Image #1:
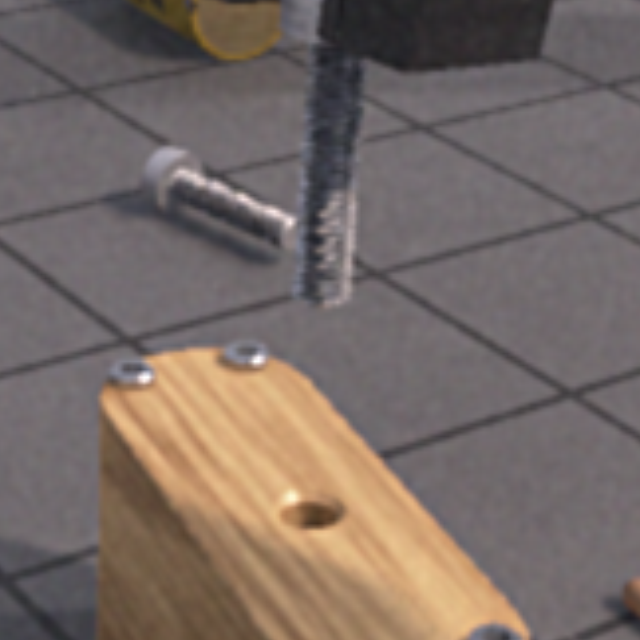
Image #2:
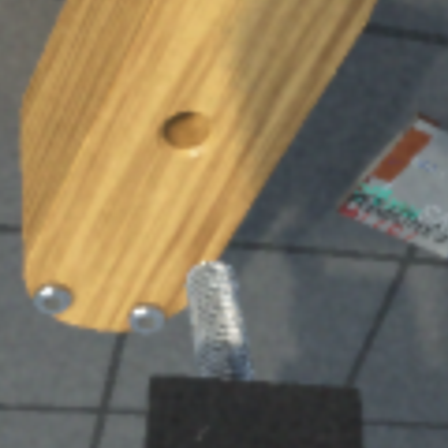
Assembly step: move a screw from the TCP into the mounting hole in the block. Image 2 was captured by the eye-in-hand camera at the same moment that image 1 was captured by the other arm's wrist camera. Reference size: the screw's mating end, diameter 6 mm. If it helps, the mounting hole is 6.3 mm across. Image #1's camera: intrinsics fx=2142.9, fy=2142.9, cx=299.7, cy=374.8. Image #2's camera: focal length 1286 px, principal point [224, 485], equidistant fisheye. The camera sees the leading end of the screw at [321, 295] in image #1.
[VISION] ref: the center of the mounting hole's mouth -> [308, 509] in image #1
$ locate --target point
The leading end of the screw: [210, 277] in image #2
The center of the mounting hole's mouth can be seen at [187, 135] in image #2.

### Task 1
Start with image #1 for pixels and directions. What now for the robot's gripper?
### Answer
It's lined up and straight, so guide it straight in.
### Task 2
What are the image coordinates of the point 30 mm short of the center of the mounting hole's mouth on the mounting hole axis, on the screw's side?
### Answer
[324, 255]
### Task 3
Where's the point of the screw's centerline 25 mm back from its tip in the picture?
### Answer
[336, 61]
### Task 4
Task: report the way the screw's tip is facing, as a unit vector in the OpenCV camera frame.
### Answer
[-0.06, 0.88, 0.47]
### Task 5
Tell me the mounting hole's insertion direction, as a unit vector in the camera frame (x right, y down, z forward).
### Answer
[-0.05, 0.88, 0.47]
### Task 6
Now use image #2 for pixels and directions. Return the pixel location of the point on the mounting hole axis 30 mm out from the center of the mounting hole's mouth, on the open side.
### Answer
[215, 305]
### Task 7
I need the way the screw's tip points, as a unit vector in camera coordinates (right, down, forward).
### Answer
[-0.12, -0.82, 0.56]
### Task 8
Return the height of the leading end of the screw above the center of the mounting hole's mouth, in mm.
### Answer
25 mm
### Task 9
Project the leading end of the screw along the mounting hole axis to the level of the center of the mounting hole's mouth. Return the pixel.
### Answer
[187, 135]
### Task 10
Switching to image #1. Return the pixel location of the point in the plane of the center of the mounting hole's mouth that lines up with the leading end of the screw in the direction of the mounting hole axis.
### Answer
[308, 509]
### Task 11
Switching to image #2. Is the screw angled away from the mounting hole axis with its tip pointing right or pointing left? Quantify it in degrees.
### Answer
0 degrees
